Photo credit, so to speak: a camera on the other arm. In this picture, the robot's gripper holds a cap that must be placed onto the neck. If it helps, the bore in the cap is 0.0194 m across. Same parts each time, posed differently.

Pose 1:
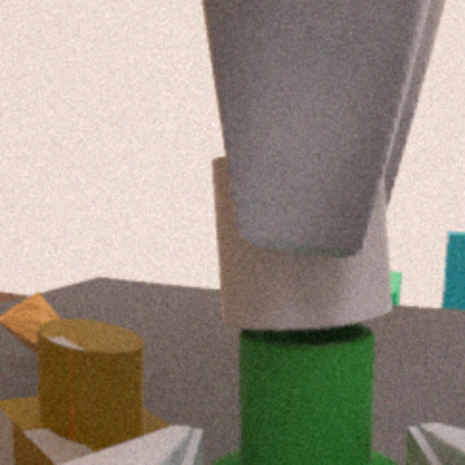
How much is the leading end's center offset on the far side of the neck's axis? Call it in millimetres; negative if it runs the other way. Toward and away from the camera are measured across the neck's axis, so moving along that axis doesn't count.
0
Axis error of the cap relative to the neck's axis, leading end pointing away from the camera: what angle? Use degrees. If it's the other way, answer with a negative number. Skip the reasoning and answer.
-2
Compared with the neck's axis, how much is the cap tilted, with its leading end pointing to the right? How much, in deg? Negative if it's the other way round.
4
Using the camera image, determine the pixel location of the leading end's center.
[307, 315]
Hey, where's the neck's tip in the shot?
[307, 331]

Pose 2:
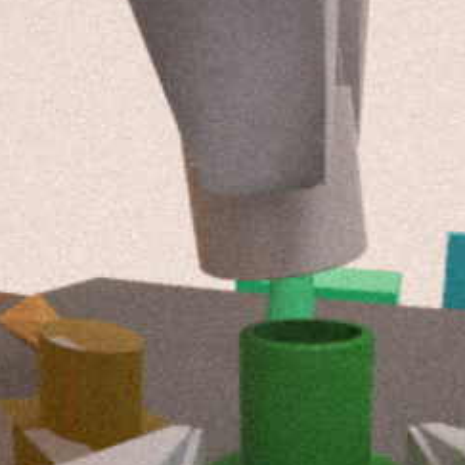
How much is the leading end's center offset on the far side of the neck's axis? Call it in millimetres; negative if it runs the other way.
1
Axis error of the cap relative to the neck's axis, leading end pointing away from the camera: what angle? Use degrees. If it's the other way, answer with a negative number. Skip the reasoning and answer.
8
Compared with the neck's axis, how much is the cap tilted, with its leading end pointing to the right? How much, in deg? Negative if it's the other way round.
7
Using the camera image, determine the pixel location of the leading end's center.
[283, 256]
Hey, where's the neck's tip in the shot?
[307, 331]
